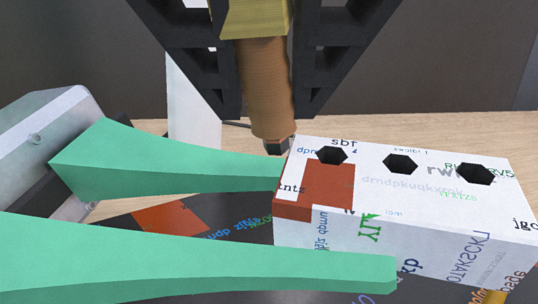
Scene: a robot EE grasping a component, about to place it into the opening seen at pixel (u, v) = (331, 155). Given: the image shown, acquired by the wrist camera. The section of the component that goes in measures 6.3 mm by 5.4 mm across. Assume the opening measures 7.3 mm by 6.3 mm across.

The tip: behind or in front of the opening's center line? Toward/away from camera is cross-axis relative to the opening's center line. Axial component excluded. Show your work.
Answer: Tip at [276, 148], opening at [331, 155]
Gap along the axis ≈ 0.4 mm
Pushed straight in, it lands at [277, 149]
Its miss has a component of 3.8 px away from the viewer
Scale that way ≈ 2.73 px/mm
Offset = 3.8 / 2.73 = 1.4 mm
Answer: Behind

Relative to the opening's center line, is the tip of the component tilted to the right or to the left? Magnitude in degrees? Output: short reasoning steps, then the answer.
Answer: Tip at [276, 148]
30 mm back along its center line: [255, 18]
If it were straight, that would be at [271, 15]
The difference has a component of 15.7 px to the left
At about 5.67 px/mm, that's 15.7 / 5.67 = 2.8 mm
Its back end leans asin(2.8 / 30) = 5° that way, so its tip points to the right
Answer: Right, 5°

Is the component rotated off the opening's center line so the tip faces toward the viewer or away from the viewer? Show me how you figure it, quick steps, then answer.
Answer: Tip at [276, 148]
30 mm back along its center line: [255, 18]
If it were straight, that would be at [271, 15]
The difference has a component of 2.2 px toward the viewer
At about 1.89 px/mm, that's 2.2 / 1.89 = 1.2 mm
Its back end leans asin(1.2 / 30) = 2° that way, so its tip points away from the viewer
Answer: Away
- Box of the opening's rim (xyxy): [316, 146, 346, 164]
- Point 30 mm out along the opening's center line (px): [345, 19]
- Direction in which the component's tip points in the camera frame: [0.14, 0.75, 0.65]
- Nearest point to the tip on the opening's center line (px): [331, 153]
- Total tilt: 6°
